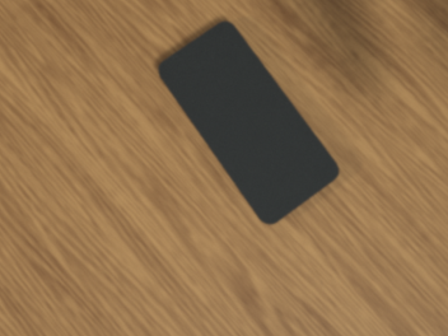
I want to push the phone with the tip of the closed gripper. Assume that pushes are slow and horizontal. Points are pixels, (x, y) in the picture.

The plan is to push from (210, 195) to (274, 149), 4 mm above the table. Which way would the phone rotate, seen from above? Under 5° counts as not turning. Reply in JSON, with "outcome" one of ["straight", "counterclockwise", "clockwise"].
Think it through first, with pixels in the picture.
In the picture, it goes mostly right.
The center of mass is at (246, 119).
The push's line passes below the center of mass.
Pushing right, below the center of mass, turns it counterclockwise.
Answer: {"outcome": "counterclockwise"}
